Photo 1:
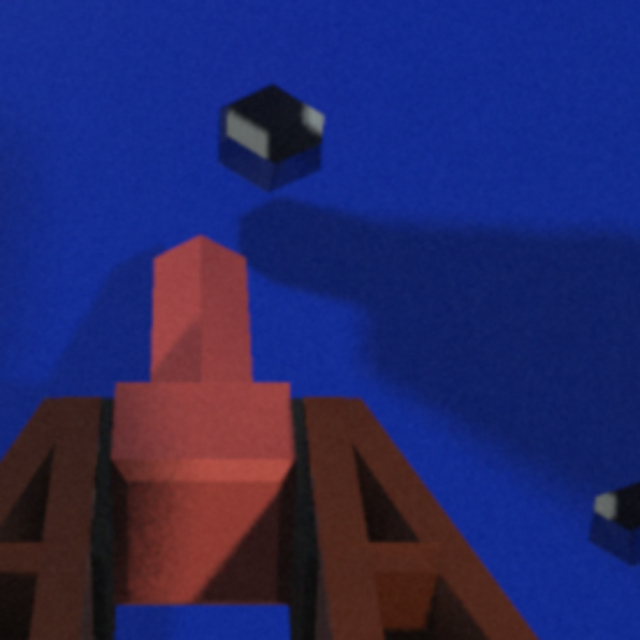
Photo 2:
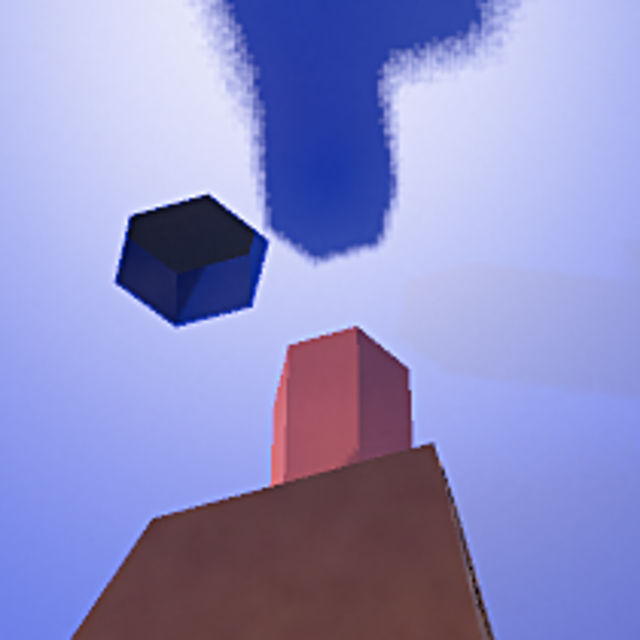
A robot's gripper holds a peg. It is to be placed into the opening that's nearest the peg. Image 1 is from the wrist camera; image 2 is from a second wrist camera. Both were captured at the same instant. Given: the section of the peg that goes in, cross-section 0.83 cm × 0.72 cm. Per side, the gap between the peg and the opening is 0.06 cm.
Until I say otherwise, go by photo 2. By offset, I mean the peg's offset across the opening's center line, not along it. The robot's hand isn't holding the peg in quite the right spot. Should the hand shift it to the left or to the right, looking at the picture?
It should shift it to the left.

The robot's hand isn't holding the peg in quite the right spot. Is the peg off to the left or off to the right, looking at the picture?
It's off to the right.

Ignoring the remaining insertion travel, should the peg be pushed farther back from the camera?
No.

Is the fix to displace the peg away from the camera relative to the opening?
No

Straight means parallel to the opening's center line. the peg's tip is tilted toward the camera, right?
no

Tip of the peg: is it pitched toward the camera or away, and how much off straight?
Away, 8°

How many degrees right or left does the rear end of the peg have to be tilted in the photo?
2° right.

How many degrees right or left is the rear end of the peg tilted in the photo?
2° left.
